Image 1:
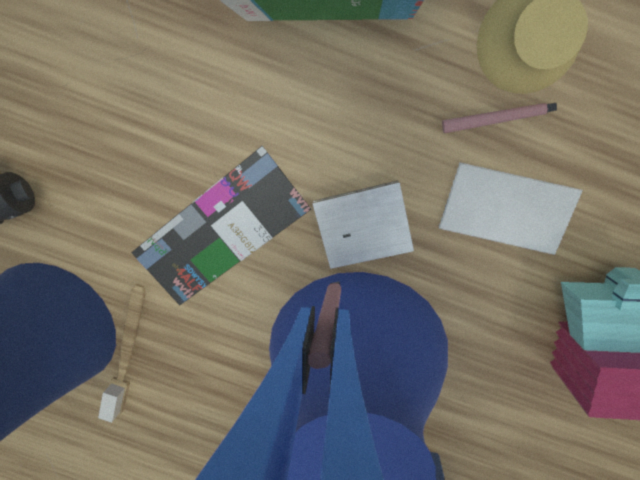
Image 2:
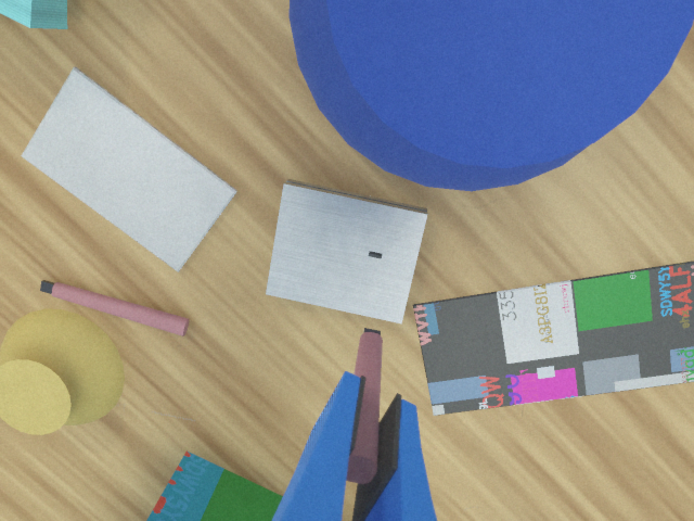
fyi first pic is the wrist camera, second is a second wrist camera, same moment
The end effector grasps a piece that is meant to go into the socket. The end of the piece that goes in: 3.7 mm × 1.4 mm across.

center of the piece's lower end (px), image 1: (335, 283)
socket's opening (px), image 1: (346, 235)
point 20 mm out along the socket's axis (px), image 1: (345, 248)
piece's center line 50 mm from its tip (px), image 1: (319, 358)
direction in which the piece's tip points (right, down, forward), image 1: [0.12, -0.30, 0.95]
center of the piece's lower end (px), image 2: (372, 331)
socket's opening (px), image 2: (375, 254)
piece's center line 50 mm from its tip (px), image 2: (357, 466)
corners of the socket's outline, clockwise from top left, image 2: (369, 250), (382, 253), (381, 259), (368, 256)
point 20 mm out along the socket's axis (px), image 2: (370, 276)
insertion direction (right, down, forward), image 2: [0.09, -0.31, 0.94]
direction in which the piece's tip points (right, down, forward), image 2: [0.07, -0.34, 0.94]
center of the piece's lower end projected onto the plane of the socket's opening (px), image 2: (384, 256)
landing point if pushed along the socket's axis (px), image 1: (341, 237)
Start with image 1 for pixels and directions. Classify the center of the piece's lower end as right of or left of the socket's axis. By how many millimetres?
left, 2.7 mm
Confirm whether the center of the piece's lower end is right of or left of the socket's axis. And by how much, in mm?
left, 2.7 mm
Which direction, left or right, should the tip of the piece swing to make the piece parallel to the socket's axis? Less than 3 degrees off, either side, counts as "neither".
neither
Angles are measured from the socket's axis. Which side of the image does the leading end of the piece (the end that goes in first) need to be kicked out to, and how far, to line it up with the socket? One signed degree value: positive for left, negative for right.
2°
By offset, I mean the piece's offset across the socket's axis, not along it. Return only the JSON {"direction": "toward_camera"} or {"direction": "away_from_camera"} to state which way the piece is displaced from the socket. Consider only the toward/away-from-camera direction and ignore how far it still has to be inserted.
{"direction": "away_from_camera"}
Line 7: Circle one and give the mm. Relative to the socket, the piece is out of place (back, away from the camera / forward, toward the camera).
Back, away from the camera, 1.2 mm
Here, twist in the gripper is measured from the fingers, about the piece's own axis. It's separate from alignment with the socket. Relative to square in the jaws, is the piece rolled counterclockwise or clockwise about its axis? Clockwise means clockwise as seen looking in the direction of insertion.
counterclockwise
